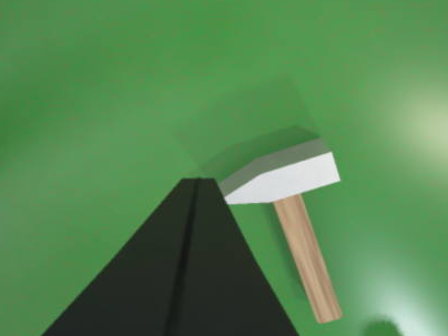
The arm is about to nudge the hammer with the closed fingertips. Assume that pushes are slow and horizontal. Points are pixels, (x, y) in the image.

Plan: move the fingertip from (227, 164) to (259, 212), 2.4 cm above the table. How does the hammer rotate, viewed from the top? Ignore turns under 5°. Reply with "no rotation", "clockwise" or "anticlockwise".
anticlockwise
